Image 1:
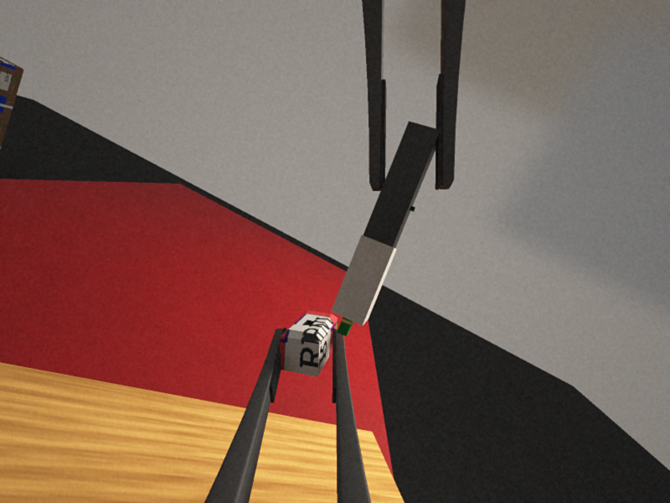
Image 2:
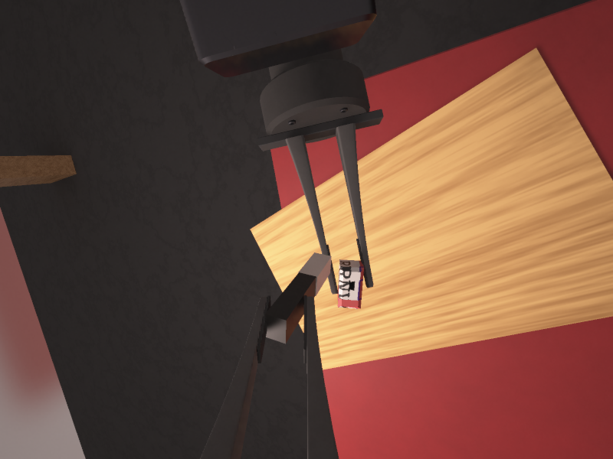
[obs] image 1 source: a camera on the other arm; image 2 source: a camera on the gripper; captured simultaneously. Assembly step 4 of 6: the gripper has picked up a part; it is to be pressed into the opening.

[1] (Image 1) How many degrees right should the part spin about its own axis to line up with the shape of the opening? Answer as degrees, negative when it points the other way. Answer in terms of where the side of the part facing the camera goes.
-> 3
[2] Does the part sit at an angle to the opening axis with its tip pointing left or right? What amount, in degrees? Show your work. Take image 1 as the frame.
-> Tip at [343, 332]
50 mm back along its center line: [398, 195]
If it were straight, that would be at [354, 184]
The difference has a component of 46.2 px right
At about 3.05 px/mm, that's 46.2 / 3.05 = 15.1 mm
Its tail end leans asin(15.1 / 50) = 18° that way, so its tip points left
=> 18 degrees left
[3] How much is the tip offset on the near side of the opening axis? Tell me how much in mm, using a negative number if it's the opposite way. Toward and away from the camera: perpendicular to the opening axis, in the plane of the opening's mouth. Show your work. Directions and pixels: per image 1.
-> Image 1: tip at [343, 332], opening at [309, 322]
Image 2: tip at [325, 258], opening at [351, 285]
Let g be the gap along the axis, d the offset away from image 1's camera, and s the offset to the right in image 1
s ≈ 13.1 mm
In image 1 it looks -2.7 mm out along the axis: 0.94 g + 0.34 d - 0.02 s = -2.7
In image 2 it looks -19.4 mm out along the axis: 0.44 g + 0.9 d + 0.02 s = -19.4
Solving: g = 6.4 mm, d = -25.0 mm
=> 25.0
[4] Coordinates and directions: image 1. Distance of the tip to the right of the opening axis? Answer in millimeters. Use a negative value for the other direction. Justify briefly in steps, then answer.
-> Tip at [343, 332], opening at [309, 322]
Gap along the axis ≈ 6.4 mm
Pushed straight in, it lands at [341, 350]
Its miss has a component of 34.2 px right
Scale that way ≈ 2.61 px/mm
Offset = 34.2 / 2.61 = 13.1 mm
=> 13.1
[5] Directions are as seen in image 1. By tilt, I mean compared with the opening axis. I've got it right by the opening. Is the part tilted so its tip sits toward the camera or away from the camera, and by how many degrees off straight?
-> Tip toward the camera, 3°
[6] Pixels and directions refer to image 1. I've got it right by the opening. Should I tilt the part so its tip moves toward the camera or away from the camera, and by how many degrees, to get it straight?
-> Tip away from the camera, 3°
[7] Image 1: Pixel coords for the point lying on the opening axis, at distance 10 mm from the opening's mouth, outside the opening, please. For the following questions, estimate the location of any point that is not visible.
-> [310, 299]
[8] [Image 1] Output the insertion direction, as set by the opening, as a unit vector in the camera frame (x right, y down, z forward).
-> [-0.07, 0.99, 0.12]
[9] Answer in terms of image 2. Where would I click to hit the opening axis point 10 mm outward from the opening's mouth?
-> [352, 292]
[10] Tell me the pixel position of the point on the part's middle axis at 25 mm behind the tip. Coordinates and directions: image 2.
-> [312, 277]
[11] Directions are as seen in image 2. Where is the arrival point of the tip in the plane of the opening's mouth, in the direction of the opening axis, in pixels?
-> [325, 255]
